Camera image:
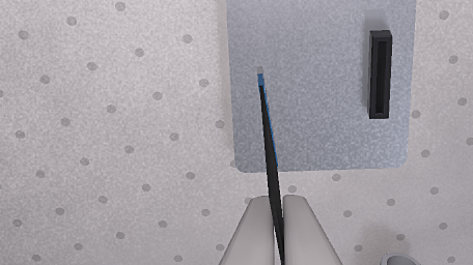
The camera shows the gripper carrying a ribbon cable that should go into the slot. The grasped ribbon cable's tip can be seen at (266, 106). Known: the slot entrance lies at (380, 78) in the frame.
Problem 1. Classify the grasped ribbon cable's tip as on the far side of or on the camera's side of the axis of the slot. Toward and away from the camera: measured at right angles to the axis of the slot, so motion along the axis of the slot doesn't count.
camera's side
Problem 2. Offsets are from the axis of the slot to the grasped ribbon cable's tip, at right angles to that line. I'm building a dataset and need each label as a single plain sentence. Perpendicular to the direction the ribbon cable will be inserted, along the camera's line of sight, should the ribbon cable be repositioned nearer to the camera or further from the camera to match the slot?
It should be repositioned further from the camera.
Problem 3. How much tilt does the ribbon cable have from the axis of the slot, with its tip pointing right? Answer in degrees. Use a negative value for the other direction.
-3
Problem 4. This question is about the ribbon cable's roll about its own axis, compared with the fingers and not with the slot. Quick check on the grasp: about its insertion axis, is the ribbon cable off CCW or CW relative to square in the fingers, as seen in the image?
CCW
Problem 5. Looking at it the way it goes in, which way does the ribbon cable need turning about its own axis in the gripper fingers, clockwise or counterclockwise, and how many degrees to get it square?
7° clockwise
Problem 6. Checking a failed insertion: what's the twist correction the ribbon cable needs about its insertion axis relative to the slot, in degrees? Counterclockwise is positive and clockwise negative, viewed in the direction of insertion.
-7°
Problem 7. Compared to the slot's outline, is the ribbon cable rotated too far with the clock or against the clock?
against
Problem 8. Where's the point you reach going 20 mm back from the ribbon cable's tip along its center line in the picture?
(270, 151)
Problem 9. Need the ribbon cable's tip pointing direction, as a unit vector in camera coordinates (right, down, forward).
[-0.09, -0.37, 0.93]
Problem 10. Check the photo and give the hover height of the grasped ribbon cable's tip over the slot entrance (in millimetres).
21
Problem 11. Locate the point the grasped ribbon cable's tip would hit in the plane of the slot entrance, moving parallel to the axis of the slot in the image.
(266, 68)
